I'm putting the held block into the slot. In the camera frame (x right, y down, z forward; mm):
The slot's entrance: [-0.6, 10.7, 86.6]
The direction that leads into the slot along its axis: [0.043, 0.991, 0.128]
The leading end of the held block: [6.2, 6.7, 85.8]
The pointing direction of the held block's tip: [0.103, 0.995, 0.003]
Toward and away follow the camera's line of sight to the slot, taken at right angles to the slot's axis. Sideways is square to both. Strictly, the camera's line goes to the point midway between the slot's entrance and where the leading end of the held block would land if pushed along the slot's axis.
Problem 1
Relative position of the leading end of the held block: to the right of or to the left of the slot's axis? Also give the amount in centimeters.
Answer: right, 0.70 cm
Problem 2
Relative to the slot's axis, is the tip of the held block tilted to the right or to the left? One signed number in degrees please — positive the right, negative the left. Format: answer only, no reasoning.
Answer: +4
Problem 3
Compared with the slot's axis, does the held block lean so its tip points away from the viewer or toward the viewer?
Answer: toward
